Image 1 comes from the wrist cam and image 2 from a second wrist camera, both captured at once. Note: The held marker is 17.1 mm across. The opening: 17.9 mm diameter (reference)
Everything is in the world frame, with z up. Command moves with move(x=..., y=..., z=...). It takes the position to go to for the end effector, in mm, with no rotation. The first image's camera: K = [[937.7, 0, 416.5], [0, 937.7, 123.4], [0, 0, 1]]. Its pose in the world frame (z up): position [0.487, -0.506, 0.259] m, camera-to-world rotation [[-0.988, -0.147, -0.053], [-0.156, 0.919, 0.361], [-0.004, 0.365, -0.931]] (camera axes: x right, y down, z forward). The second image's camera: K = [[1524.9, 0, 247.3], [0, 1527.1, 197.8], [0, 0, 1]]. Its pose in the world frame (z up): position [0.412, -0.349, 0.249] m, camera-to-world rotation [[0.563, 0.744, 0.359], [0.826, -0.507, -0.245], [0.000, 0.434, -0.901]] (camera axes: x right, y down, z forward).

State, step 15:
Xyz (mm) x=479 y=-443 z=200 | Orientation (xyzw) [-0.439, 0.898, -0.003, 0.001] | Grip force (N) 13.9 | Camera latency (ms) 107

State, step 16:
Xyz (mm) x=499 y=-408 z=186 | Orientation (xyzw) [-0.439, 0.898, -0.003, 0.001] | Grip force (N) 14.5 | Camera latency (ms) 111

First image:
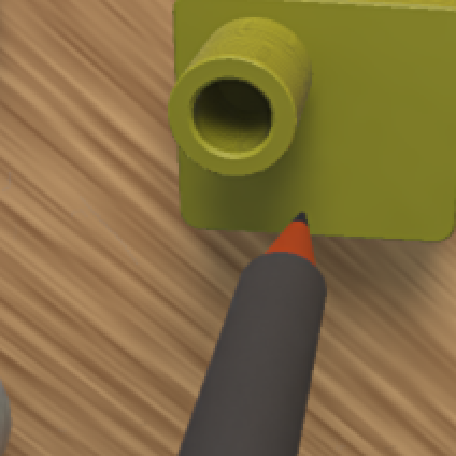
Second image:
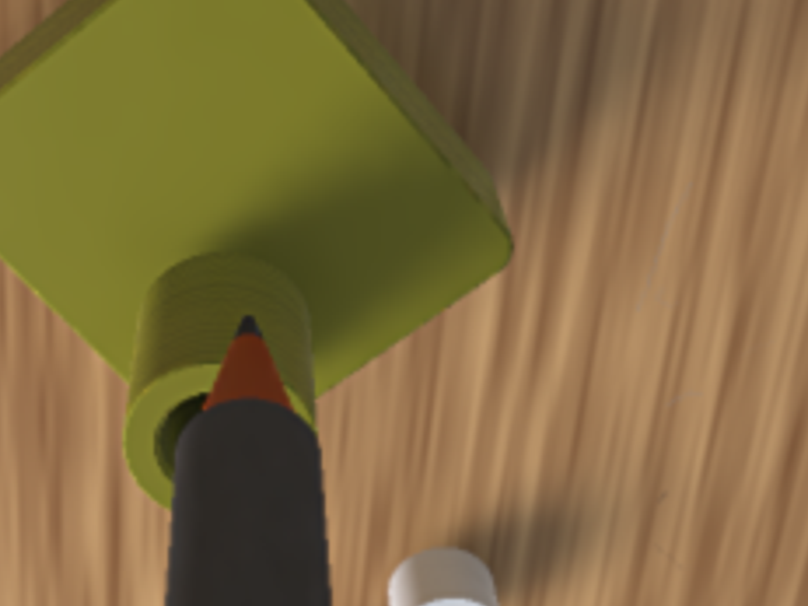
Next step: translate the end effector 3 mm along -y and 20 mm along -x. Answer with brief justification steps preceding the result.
Now at x=499 y=-408 z=186
Move by x=-20 y=-3 z=0
x: 499 - 20 = 479
y: -408 - 3 = -411
z: 186 + 0 = 186
=> move(x=479, y=-411, z=186)
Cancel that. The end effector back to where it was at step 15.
move(x=479, y=-443, z=200)
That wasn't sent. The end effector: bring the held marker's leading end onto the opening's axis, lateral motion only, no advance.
move(x=518, y=-426, z=186)
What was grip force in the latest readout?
14.5 N
